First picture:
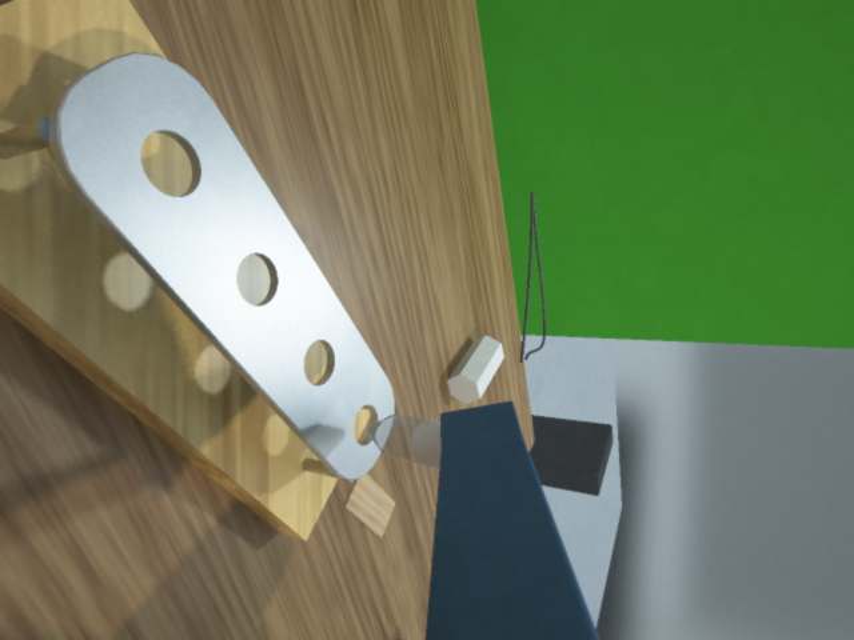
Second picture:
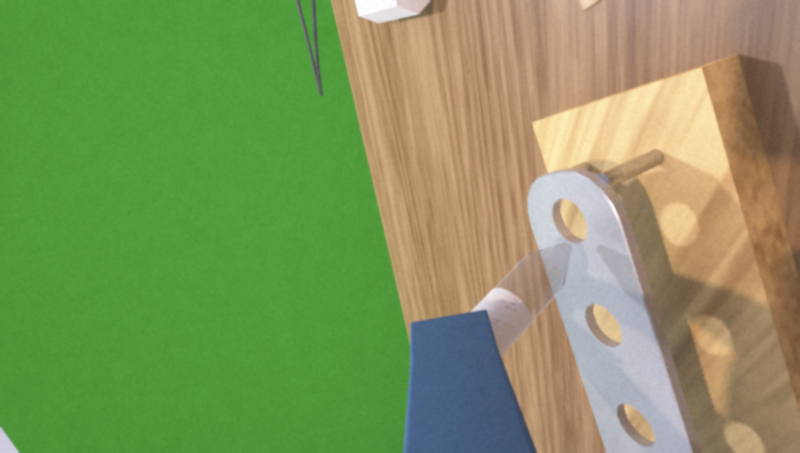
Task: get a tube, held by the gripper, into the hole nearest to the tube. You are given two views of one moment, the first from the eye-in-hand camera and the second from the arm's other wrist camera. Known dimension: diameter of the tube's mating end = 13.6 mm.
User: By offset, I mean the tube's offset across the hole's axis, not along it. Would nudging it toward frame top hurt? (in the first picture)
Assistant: No
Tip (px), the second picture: (567, 246)
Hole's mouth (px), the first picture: (366, 424)
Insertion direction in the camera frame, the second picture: [0.87, -0.36, 0.34]
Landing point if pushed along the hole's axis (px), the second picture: (585, 237)
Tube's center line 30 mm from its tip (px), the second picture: (506, 311)
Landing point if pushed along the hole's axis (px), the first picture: (353, 428)
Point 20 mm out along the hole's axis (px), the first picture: (413, 432)
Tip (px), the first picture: (370, 430)

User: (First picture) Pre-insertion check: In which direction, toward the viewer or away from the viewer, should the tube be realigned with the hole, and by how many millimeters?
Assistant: Away from the viewer, 7.1 mm

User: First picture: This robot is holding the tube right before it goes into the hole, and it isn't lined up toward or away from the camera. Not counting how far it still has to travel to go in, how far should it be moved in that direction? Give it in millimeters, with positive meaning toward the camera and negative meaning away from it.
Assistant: -7.1 mm
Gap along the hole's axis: 7.2 mm
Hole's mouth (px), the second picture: (569, 221)

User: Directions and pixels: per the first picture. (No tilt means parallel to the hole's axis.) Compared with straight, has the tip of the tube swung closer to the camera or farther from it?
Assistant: farther

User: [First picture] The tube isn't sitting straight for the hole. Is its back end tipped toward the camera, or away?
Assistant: Toward

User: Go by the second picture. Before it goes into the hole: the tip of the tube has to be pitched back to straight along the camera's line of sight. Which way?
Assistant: Toward the lens

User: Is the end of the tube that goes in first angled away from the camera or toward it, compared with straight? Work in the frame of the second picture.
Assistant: away
